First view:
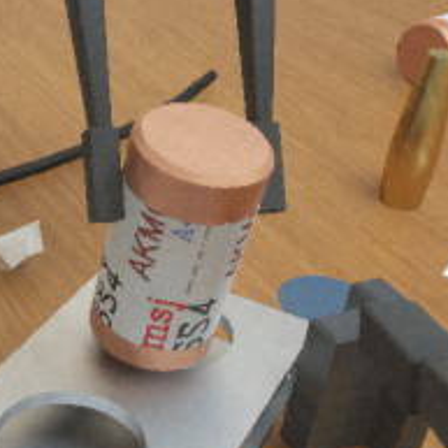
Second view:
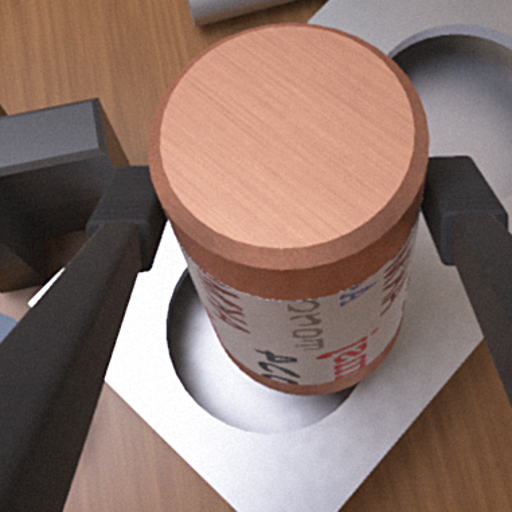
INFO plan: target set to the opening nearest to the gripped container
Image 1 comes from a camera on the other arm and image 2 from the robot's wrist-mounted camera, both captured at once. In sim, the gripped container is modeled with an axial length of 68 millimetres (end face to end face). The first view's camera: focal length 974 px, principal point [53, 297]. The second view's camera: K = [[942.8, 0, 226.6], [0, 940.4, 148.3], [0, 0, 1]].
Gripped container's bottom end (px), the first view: [148, 330]
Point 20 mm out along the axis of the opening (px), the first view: [176, 272]
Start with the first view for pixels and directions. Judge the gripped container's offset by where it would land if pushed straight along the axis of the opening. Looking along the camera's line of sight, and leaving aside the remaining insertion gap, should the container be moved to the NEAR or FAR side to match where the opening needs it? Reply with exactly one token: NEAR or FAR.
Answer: FAR
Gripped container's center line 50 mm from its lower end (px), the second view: [292, 190]
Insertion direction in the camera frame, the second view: [0.06, 0.35, 0.94]
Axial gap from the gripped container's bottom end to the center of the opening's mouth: 2.5 mm
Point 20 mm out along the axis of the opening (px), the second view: [266, 306]
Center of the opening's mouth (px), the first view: [167, 327]
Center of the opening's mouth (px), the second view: [268, 325]
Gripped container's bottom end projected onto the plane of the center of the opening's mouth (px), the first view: [147, 337]
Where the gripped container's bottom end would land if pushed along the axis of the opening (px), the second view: [306, 305]
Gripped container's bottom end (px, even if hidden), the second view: [306, 302]
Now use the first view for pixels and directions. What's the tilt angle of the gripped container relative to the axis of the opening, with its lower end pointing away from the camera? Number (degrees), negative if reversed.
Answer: 6
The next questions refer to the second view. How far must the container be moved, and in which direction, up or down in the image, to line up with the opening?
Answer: 4.0 mm down
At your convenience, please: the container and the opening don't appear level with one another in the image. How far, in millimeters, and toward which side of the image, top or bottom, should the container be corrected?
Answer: Toward the bottom, 4.0 mm
